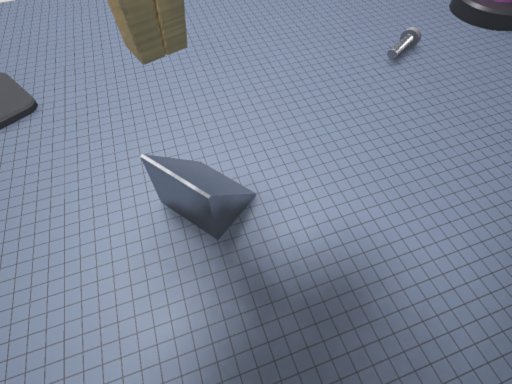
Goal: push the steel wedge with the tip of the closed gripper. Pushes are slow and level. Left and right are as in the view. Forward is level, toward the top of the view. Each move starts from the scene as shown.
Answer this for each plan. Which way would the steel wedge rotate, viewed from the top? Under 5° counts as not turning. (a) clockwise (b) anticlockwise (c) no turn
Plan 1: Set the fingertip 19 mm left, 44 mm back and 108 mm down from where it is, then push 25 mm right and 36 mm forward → b
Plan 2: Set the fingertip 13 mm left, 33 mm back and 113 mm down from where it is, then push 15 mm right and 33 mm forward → b
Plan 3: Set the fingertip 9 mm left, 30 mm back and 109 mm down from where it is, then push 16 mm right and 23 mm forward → b
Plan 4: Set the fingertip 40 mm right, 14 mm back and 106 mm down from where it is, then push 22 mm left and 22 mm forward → b
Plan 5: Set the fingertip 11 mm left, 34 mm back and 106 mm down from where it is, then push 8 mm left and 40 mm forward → a
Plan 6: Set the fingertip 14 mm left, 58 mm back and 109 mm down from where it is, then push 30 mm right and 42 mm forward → b
